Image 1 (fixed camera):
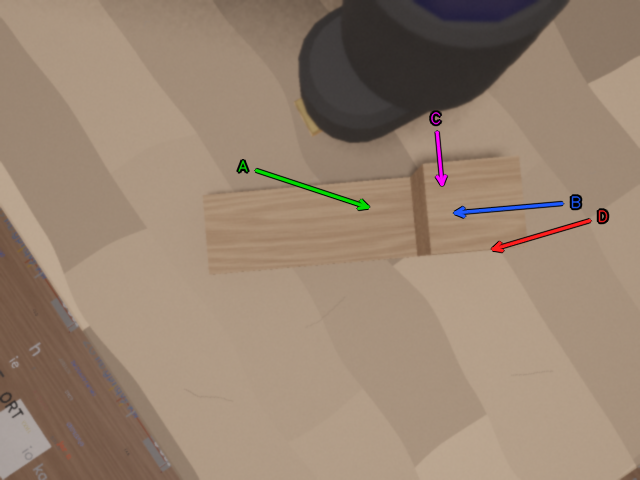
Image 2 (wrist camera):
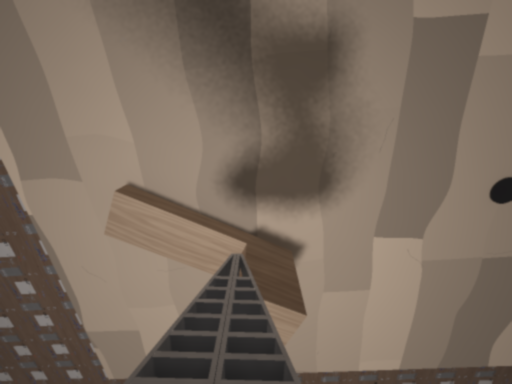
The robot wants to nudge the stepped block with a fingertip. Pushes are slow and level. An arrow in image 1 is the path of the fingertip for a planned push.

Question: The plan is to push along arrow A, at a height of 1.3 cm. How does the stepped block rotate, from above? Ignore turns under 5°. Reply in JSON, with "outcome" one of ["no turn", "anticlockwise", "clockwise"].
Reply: {"outcome": "anticlockwise"}
